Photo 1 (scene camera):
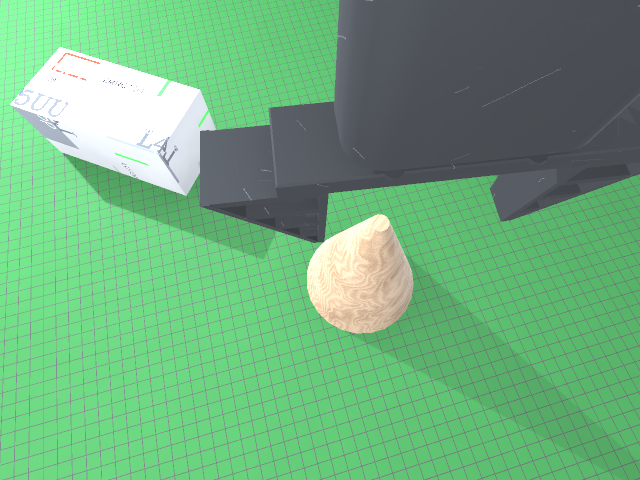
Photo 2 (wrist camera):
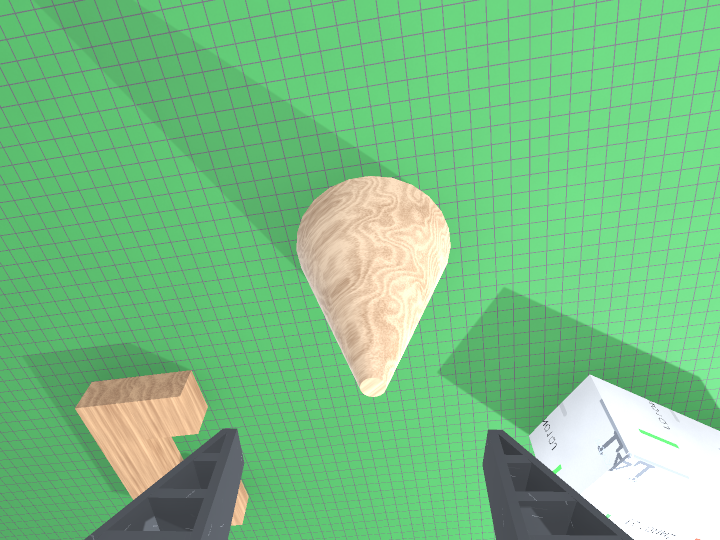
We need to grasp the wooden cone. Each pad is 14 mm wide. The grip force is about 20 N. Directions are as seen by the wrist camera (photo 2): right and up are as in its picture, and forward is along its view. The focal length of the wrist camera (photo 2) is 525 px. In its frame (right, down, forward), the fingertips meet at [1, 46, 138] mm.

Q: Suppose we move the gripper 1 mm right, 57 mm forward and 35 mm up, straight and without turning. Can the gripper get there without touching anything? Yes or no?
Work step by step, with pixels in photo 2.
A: Path of the gripper's tip: [362, 446] to [365, 299]
Height above the table: 130 mm to 63 mm
Nothing is in the way.
Answer: Yes
